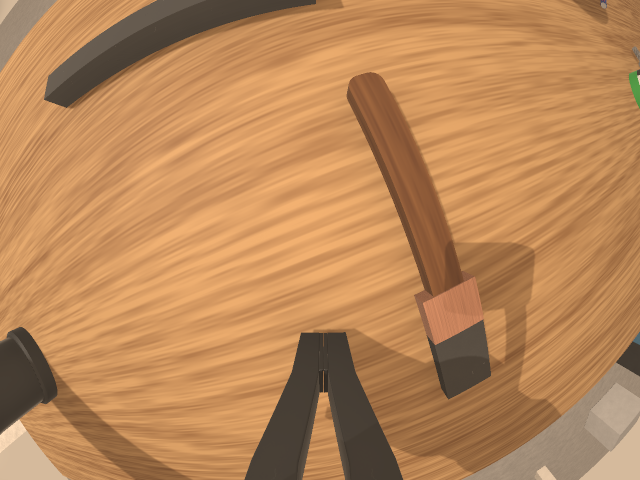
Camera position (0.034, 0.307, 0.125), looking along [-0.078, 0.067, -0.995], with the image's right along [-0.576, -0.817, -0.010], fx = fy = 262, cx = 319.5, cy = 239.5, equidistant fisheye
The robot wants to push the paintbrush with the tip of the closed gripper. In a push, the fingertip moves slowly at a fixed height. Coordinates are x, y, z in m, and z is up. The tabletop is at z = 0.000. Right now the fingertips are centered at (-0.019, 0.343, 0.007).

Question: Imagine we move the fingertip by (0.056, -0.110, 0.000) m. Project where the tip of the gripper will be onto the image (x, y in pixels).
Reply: (439, 126)

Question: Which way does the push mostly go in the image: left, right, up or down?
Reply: up

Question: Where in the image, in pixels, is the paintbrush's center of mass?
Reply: (439, 270)

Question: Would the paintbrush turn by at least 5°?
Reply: Yes

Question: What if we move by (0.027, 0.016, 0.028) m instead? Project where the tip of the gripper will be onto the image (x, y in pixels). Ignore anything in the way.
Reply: (251, 347)
